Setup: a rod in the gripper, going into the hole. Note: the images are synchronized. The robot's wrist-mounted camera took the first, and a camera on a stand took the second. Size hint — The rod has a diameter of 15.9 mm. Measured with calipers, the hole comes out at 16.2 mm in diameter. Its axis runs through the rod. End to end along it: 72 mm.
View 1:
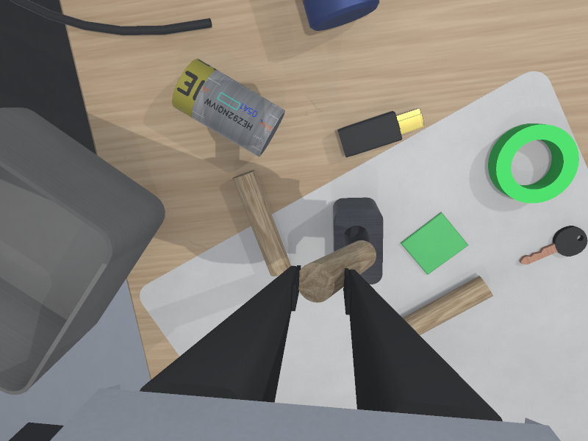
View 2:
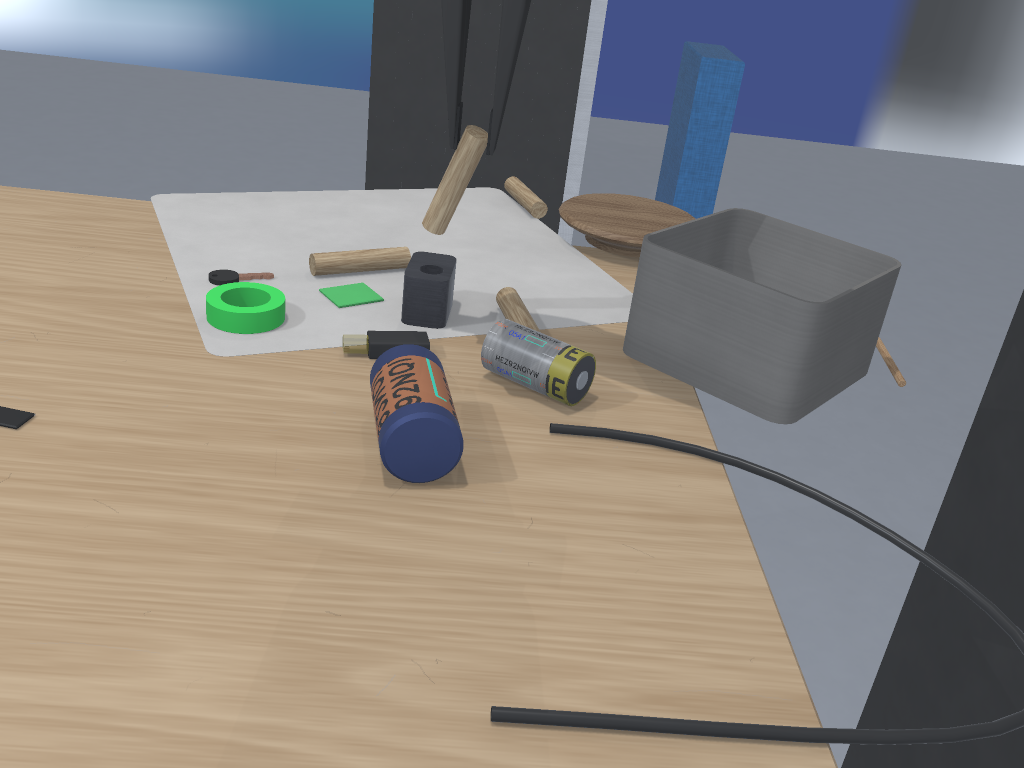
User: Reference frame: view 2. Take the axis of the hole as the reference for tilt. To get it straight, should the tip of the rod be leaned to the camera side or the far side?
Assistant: Lean it 13° to the camera side.

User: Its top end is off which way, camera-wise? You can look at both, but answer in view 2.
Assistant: Toward the camera.

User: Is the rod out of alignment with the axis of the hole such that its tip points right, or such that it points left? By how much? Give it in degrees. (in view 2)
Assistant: left, 18°

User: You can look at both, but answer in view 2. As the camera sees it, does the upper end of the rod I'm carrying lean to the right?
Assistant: Yes
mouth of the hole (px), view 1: (356, 238)
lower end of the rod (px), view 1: (361, 254)
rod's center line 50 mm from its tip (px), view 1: (333, 272)
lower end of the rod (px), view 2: (433, 226)
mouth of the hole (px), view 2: (431, 269)
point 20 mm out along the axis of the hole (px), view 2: (434, 240)
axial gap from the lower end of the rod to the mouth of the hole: 29 mm
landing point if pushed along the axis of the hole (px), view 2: (430, 269)
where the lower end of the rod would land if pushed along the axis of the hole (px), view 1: (358, 238)
